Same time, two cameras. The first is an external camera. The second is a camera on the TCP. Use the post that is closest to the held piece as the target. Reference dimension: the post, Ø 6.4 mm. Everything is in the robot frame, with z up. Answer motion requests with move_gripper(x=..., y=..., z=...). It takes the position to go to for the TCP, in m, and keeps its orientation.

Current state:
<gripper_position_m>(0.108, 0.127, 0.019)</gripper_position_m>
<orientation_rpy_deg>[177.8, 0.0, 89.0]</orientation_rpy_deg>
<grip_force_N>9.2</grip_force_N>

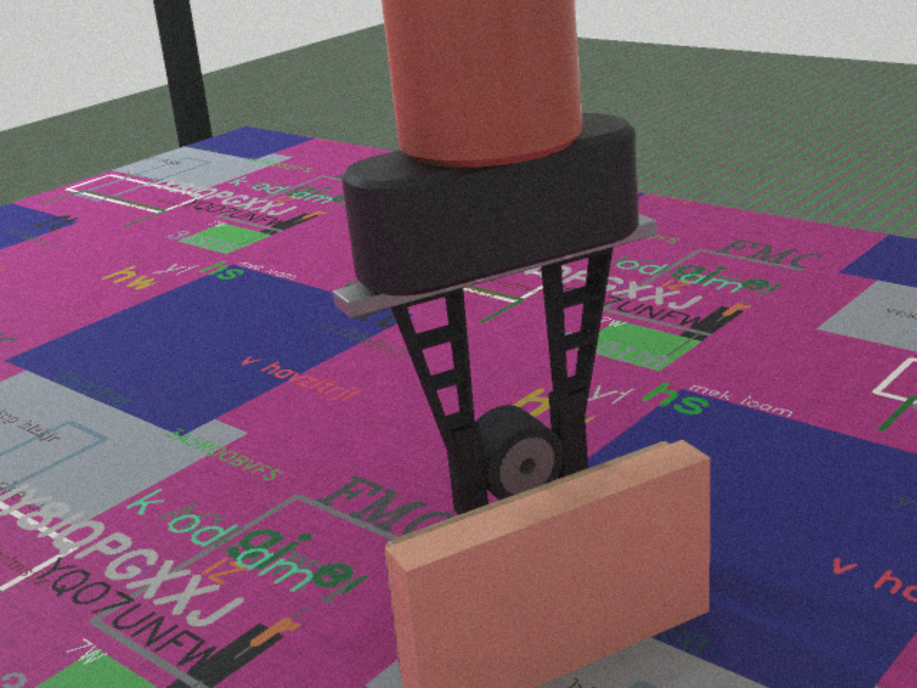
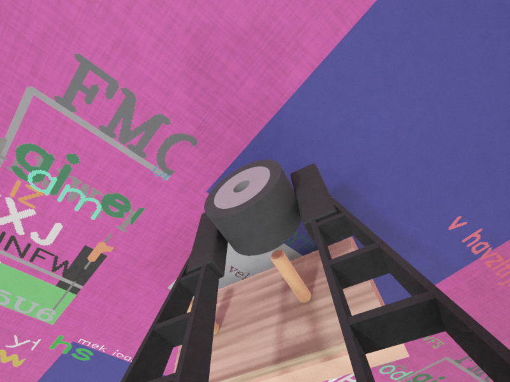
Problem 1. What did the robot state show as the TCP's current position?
(0.108, 0.127, 0.019)

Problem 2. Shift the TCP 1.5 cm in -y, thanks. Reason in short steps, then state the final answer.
Now at (0.108, 0.127, 0.019)
Move by (0.000, -0.015, 0.000)
x: 0.108 + 0.000 = 0.108
y: 0.127 - 0.015 = 0.112
z: 0.019 + 0.000 = 0.019
So: move_gripper(x=0.108, y=0.112, z=0.019)
